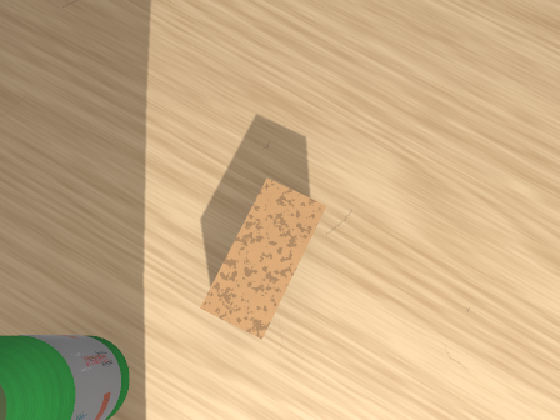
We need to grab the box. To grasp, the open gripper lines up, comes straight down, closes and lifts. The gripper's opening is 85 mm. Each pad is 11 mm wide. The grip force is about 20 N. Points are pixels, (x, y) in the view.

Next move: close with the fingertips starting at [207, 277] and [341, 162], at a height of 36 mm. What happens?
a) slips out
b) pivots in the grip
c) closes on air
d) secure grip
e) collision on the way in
a
